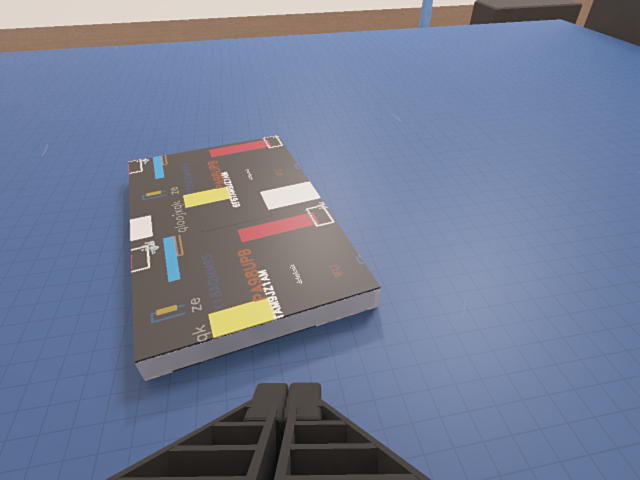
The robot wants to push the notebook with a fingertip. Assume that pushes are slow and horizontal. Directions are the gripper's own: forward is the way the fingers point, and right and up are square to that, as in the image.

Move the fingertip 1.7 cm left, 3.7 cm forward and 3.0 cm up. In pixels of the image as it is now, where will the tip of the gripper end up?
[251, 295]

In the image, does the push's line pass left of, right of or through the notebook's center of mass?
Through it

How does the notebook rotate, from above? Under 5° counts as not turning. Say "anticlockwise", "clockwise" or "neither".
neither
